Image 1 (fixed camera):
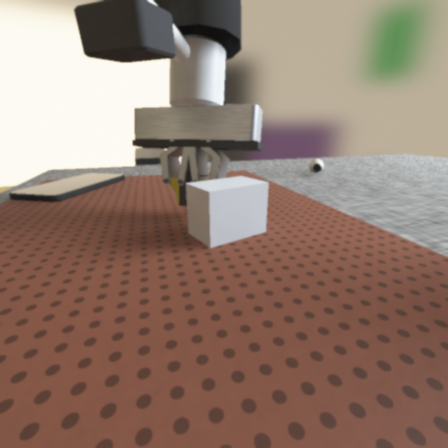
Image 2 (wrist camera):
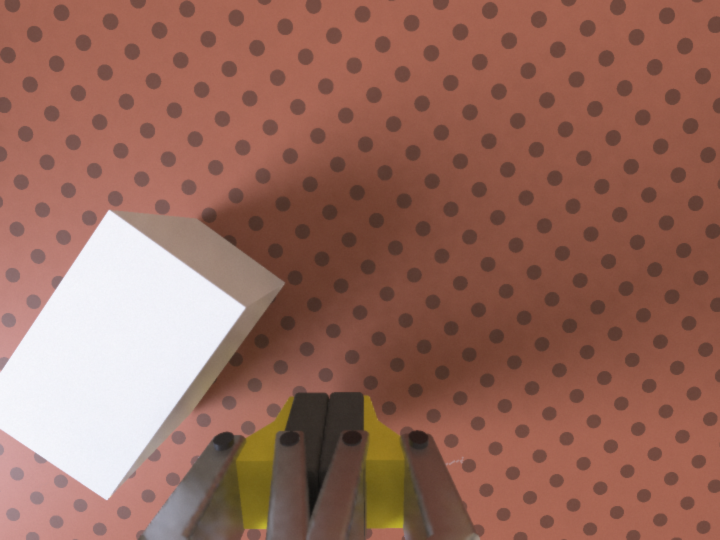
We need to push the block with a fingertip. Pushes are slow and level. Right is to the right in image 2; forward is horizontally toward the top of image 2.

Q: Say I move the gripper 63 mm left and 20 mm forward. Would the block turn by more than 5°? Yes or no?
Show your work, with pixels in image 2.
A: The push goes from (330, 425) to (109, 356).
In image 2, it goes mostly left.
The center of mass is at (159, 335). Projected to the push's height, it's at (177, 326).
The push's line passes below the center of mass.
Pushing left, below the center of mass, turns it clockwise.
Answer: Yes

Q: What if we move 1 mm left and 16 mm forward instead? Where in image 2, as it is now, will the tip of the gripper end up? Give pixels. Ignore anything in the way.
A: (326, 370)

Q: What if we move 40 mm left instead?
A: (193, 424)
